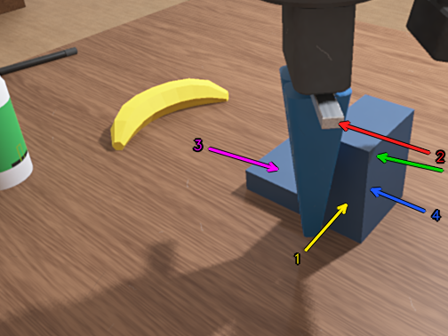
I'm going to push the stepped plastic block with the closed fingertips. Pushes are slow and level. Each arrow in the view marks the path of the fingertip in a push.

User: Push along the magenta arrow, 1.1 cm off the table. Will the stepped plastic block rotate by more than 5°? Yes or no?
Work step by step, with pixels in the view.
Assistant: The push goes from [209, 148] to [276, 168].
In the view, it goes mostly right.
The center of mass is at [344, 169]. Projected to the push's height, it's at [343, 189].
The push's line passes through the center of mass.
Pushing right, through the center of mass, slides it with almost no turn.
Answer: No
